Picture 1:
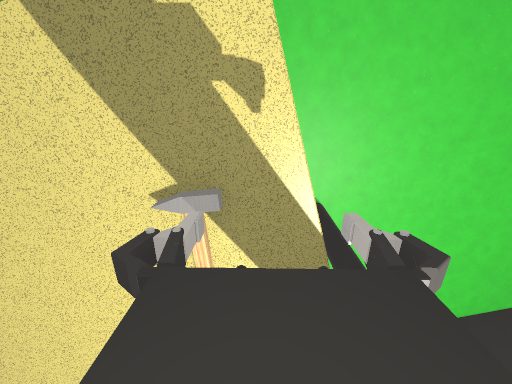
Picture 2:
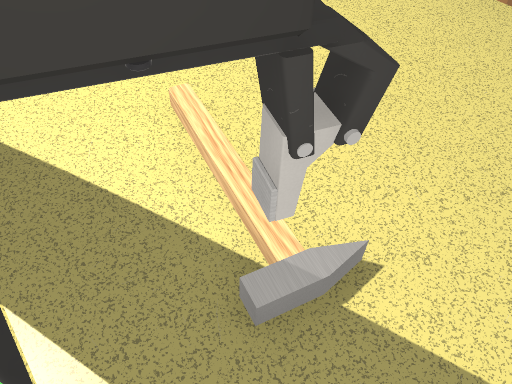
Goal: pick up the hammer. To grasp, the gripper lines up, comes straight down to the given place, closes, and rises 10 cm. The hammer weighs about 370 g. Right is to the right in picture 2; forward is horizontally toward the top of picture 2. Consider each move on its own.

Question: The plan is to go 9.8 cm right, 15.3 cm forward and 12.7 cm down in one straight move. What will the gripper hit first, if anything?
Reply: Nothing

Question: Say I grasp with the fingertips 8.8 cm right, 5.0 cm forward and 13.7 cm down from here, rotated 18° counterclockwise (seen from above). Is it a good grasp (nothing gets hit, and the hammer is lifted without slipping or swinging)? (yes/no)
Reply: no

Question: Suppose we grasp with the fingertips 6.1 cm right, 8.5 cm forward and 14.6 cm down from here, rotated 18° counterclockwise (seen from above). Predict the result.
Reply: It's held firmly, and lifts cleanly.

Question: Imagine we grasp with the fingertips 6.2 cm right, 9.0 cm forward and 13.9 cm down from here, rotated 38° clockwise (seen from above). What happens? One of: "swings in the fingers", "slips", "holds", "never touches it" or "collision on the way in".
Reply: holds

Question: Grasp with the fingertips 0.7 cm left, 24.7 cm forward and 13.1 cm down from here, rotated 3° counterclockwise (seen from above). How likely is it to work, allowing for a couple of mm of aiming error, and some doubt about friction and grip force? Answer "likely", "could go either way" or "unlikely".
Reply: unlikely

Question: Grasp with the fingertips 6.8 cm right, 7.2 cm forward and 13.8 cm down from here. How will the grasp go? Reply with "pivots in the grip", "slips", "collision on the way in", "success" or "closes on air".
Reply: collision on the way in
